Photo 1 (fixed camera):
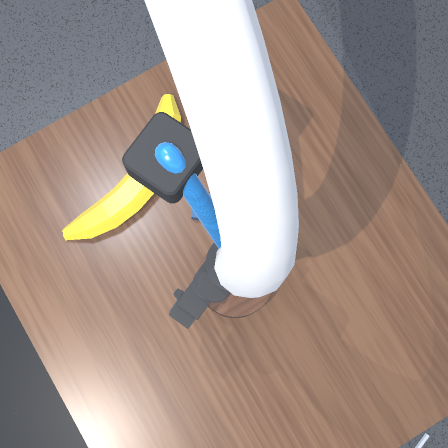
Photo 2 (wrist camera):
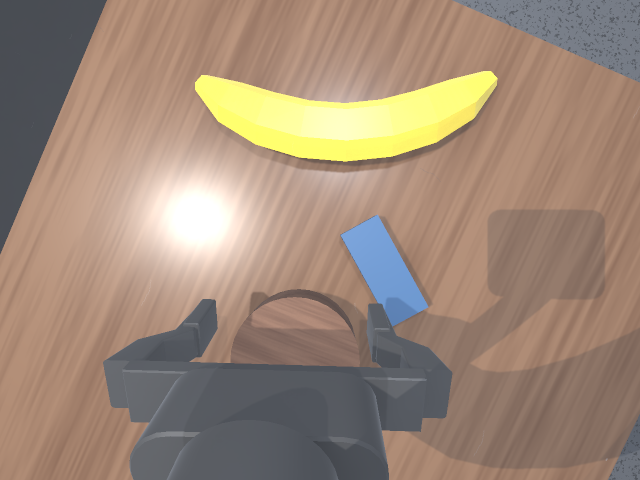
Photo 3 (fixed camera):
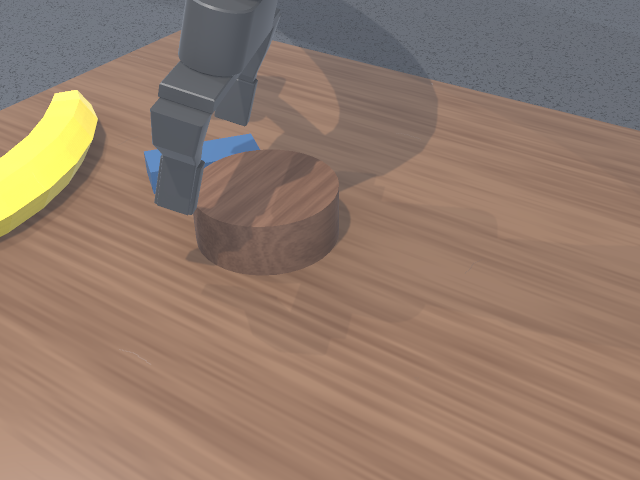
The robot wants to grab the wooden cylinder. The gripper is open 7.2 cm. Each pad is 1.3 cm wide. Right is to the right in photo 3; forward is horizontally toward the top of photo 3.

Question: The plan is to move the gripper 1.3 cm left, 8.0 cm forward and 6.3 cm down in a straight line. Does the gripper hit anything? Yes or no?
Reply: Yes
